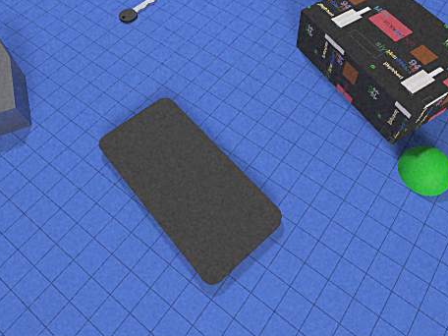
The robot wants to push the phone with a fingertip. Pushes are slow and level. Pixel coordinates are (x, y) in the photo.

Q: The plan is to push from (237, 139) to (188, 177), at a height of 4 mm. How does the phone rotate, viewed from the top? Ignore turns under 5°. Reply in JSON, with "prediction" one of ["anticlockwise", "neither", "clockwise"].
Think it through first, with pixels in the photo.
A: In the photo, it goes mostly left.
The center of mass is at (185, 179).
The push's line passes through the center of mass.
Pushing left, through the center of mass, slides it with almost no turn.
Answer: {"prediction": "neither"}
